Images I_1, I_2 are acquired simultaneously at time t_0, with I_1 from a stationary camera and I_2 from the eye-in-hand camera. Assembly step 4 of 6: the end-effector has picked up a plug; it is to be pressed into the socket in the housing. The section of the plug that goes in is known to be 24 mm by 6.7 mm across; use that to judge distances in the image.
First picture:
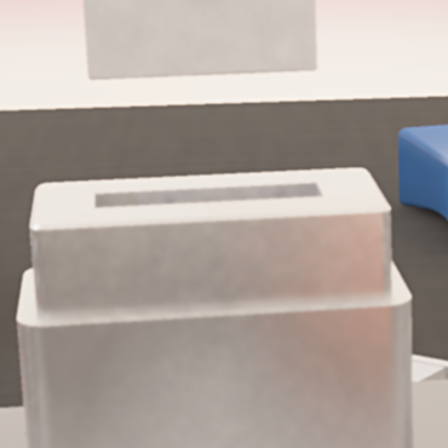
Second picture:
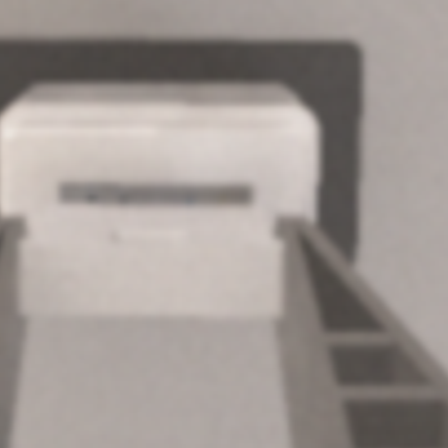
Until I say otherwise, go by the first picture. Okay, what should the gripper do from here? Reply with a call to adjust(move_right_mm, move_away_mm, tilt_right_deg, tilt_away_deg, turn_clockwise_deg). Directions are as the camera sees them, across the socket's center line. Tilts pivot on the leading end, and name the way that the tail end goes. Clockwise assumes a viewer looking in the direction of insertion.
adjust(0.0, -0.1, 0, 0, 0)
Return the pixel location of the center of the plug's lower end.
(202, 70)
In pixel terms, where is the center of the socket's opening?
(208, 194)
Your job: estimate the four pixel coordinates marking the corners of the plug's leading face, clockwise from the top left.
(88, 70), (311, 61), (317, 71), (87, 81)
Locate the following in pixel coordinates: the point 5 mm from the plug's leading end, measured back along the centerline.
(200, 23)
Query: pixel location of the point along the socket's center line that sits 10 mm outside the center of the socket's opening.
(203, 103)
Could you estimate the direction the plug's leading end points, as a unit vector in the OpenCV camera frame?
[0.02, 0.96, 0.29]
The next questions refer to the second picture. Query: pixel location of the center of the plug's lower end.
(154, 233)
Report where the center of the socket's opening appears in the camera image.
(155, 211)
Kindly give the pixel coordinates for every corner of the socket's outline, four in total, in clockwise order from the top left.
(56, 182), (255, 183), (254, 240), (57, 239)
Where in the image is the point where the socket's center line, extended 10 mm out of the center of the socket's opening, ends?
(154, 227)
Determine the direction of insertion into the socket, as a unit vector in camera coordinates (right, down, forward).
[0.02, -0.20, 0.98]
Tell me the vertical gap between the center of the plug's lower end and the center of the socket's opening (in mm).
13.5
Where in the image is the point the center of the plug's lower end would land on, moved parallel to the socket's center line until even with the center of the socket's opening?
(155, 212)
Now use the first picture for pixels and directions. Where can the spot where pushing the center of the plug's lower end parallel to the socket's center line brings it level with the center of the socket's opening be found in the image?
(208, 194)
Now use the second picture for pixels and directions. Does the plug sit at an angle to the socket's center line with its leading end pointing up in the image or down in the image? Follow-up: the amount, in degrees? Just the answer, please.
0°
